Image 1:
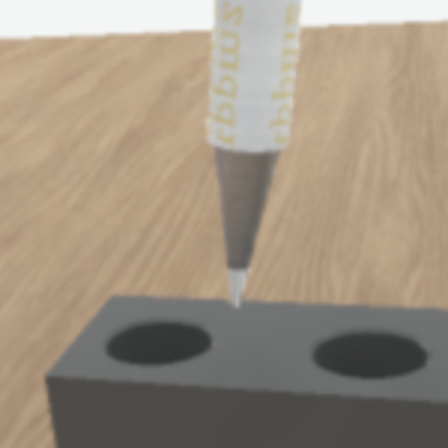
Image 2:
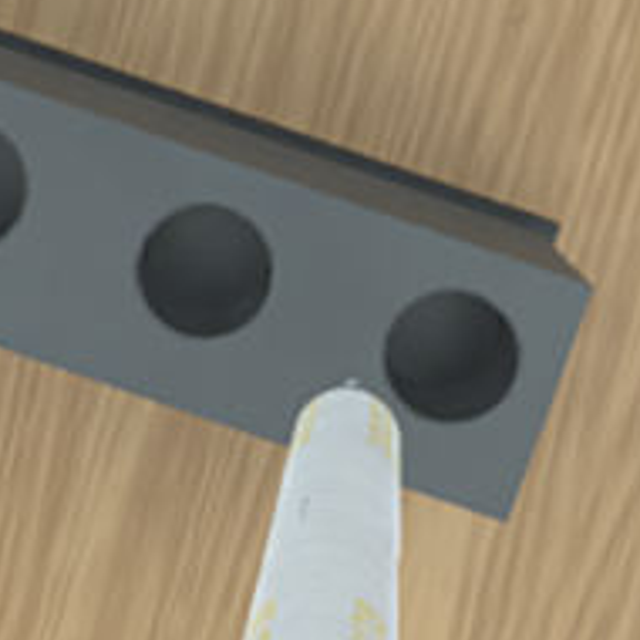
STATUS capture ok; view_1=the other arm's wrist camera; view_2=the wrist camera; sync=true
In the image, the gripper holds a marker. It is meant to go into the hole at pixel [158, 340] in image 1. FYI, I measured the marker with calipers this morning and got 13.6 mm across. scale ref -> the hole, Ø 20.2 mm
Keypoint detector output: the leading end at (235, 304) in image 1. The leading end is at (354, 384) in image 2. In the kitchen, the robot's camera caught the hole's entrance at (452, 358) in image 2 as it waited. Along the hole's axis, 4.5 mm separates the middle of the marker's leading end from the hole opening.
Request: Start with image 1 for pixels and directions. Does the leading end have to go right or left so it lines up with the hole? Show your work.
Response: Leading end at (235, 304), hole at (158, 340)
Gap along the axis ≈ 4.5 mm
Pushed straight in, it lands at (236, 327)
Its miss has a component of 78.1 px right
Scale that way ≈ 5.31 px/mm
Offset = 78.1 / 5.31 = 14.7 mm
Answer: Left

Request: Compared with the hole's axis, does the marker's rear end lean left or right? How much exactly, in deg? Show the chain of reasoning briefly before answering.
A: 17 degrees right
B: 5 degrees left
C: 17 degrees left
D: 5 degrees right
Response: Leading end at (235, 304)
30 mm back along its center line: (248, 129)
If it were straight, that would be at (231, 128)
The difference has a component of 17.0 px right
At about 6.03 px/mm, that's 17.0 / 6.03 = 2.8 mm
Its rear end leans asin(2.8 / 30) = 5° that way, so its leading end points left
Answer: D

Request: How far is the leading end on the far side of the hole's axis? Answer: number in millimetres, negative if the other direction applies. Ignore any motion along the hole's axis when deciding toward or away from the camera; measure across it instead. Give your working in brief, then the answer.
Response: Image 1: leading end at (235, 304), hole at (158, 340)
Image 2: leading end at (354, 384), hole at (452, 358)
Let g be the gap along the axis, d the offset away from image 1's camera, and s the offset to the right in image 1
s ≈ 14.7 mm
In image 1 it looks 5.3 mm out along the axis: 0.92 g + 0.4 d - 0.02 s = 5.3
In image 2 it looks -2.4 mm out along the axis: 0.28 g + 0.84 d - 0.46 s = -2.4
Solving: g = 4.5 mm, d = 3.7 mm
Answer: 3.7
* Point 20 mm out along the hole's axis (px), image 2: (470, 397)
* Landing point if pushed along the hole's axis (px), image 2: (352, 376)

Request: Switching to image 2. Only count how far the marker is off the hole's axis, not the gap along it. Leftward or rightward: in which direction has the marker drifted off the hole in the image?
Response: Leftward

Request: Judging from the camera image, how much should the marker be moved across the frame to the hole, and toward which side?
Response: 15.0 mm toward the right
